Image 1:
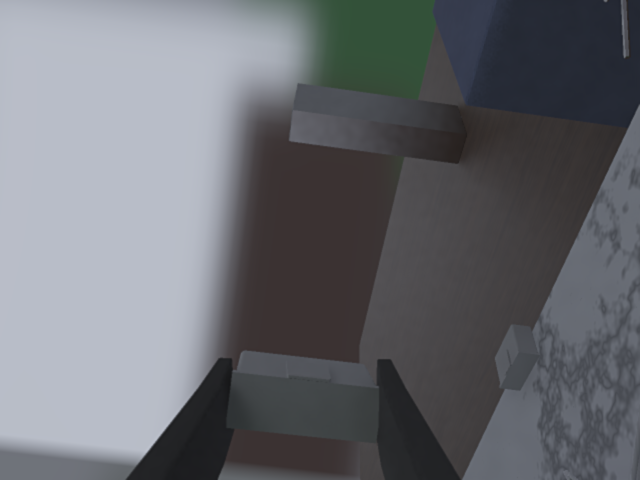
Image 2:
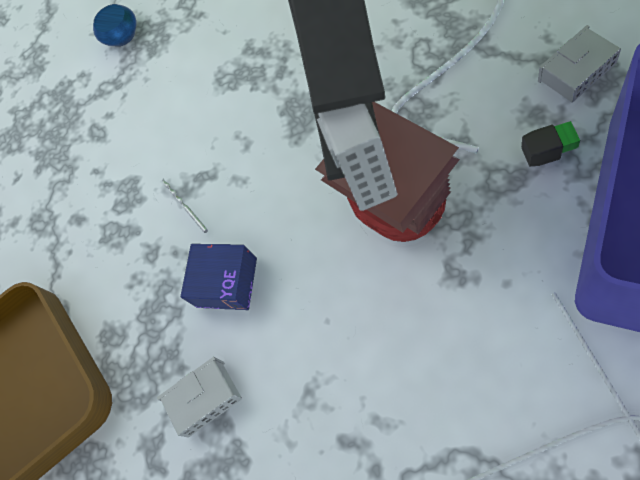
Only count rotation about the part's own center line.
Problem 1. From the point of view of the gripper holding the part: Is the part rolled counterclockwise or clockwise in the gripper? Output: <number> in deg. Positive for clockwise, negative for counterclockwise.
7

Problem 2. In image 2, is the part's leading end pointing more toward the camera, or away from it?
Toward

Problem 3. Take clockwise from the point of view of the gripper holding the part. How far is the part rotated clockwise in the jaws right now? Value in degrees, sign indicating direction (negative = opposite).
7

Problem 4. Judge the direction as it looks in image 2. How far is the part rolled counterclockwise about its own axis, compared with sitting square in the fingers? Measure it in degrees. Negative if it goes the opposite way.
7

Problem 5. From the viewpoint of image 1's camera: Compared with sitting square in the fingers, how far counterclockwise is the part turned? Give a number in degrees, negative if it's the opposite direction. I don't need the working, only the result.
-7
